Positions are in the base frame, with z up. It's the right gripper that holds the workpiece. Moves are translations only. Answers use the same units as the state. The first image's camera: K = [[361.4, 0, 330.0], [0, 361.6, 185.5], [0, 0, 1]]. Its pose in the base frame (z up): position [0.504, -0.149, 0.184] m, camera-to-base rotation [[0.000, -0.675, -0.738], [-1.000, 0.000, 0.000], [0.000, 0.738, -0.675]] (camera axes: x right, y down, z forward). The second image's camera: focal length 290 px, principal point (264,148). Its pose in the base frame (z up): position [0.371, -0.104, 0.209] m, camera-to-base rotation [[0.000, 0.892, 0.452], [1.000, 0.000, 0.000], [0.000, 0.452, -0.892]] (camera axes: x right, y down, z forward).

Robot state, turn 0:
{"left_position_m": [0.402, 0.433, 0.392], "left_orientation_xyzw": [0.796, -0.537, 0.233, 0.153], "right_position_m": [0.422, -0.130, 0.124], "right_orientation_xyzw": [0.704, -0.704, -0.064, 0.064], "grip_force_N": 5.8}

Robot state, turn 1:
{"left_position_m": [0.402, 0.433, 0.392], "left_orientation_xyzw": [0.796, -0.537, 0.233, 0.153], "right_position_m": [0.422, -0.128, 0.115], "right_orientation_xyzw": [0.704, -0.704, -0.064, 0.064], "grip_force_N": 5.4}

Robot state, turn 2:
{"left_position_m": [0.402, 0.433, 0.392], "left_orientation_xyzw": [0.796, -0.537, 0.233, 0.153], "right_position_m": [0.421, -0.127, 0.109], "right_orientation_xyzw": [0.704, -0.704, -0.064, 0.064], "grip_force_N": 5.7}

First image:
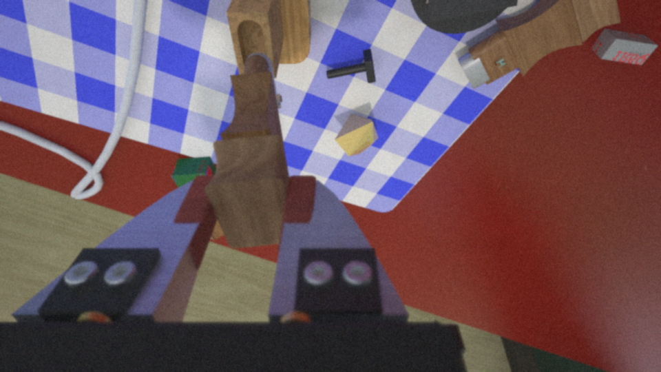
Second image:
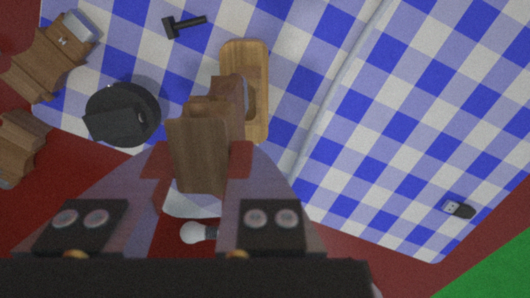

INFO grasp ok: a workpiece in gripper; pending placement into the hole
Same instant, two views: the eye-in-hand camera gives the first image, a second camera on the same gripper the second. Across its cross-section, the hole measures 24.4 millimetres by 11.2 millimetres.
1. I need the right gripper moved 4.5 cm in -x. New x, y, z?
[0.376, -0.127, 0.109]
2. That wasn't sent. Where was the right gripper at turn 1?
[0.422, -0.128, 0.115]
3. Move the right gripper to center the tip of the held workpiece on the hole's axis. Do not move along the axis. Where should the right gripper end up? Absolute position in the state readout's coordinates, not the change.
[0.430, -0.123, 0.109]
